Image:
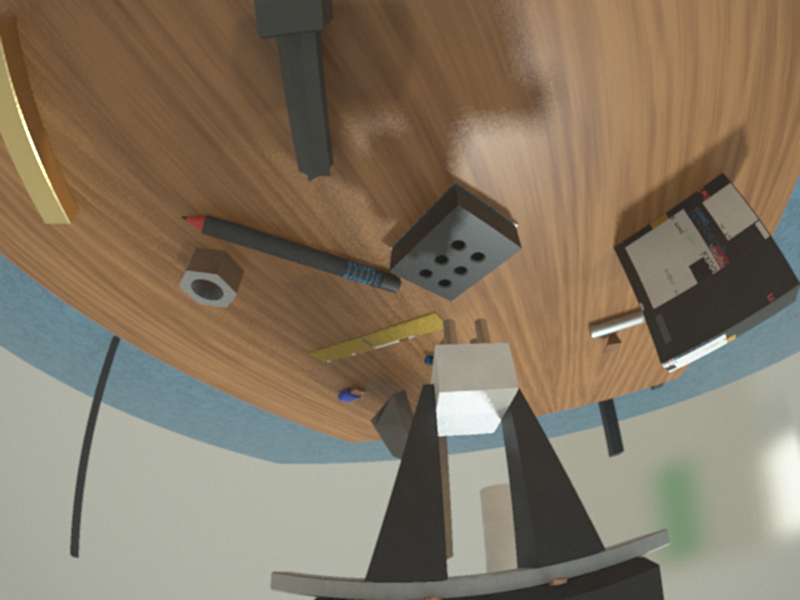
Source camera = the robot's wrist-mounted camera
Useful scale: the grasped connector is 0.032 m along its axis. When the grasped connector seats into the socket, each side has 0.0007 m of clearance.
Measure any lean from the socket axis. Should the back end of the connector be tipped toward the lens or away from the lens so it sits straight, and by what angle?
Away from the lens, 5°
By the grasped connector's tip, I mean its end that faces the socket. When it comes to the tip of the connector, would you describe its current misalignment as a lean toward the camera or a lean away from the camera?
Away
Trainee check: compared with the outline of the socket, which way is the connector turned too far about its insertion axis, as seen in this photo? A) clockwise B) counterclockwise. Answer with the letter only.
B
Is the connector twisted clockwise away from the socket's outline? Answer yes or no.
No
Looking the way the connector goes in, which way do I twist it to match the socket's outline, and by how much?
Clockwise, 35°
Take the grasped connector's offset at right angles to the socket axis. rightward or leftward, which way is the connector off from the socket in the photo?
rightward
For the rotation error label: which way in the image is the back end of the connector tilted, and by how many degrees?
Right, 4°
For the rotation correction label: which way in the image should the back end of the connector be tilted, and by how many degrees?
Left, 4°
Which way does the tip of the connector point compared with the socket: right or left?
Left
